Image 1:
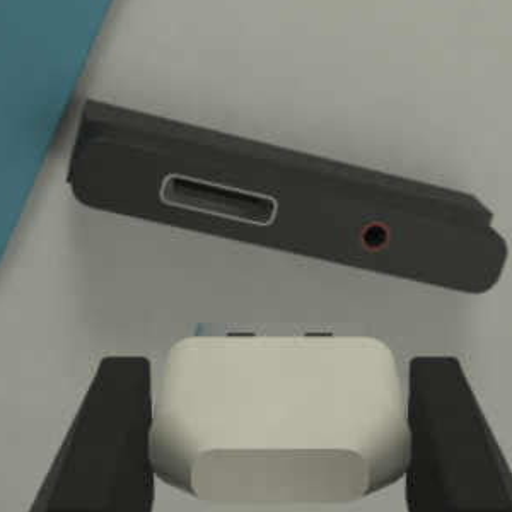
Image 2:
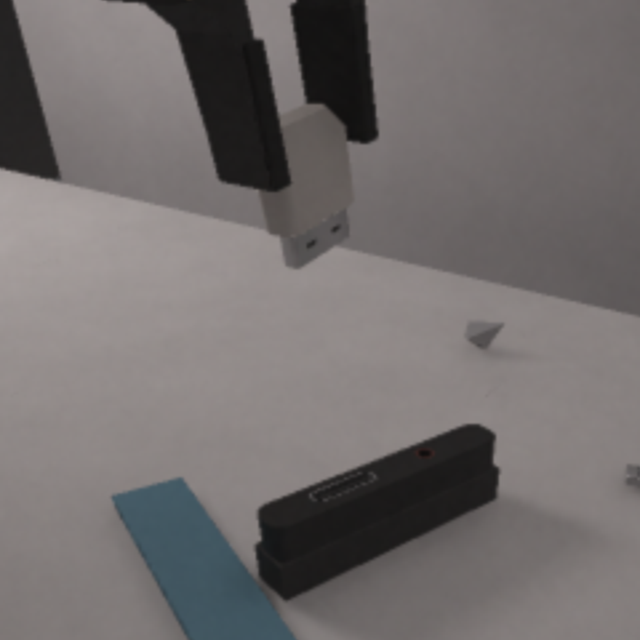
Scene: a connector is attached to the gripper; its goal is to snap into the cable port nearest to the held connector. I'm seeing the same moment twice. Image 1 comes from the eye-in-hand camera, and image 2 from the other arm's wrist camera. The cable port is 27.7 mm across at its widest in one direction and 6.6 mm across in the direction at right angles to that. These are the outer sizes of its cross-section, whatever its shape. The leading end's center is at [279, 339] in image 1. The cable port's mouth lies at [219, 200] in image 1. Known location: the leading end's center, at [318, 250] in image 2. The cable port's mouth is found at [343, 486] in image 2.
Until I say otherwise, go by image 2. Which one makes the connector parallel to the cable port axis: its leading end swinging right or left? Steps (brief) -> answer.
Leading end at [318, 250]
30 mm back along its center line: [299, 142]
If it were straight, that would be at [311, 138]
The difference has a component of 11.9 px left
At about 3.59 px/mm, that's 11.9 / 3.59 = 3.3 mm
Its tail end leans asin(3.3 / 30) = 6° that way, so its leading end points right
Final answer: Left

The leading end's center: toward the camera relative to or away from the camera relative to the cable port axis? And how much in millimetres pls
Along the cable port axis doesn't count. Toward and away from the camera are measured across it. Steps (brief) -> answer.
Image 2: leading end at [318, 250], cable port at [343, 486]
Image 1: leading end at [279, 339], cable port at [219, 200]
Let g be the gap along the axis, d the offset away from image 2's camera, and s the offset to the right in image 2
s ≈ -3.5 mm
In image 2 it looks 73.3 mm out along the axis: 0.84 g + 0.54 d = 73.3
In image 1 it looks 2.8 mm across the axis (right is positive): 0.91 d + 0.42 s = 2.8
Solving: g = 84.2 mm, d = 4.7 mm
Final answer: Away, 4.7 mm

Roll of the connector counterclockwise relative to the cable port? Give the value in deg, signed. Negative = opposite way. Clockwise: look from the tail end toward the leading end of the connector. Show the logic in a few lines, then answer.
Across its leading end, its midline runs from [310, 248] to [326, 252]
Matched to the cable port, that would run from [313, 247] to [324, 253]
So it's rolled about 17° counterclockwise
Final answer: +17

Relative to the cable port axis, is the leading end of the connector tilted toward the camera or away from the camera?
Away
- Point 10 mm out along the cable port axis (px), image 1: [223, 214]
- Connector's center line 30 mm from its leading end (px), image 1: [279, 446]
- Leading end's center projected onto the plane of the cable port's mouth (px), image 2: [334, 480]
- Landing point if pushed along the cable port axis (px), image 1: [224, 177]
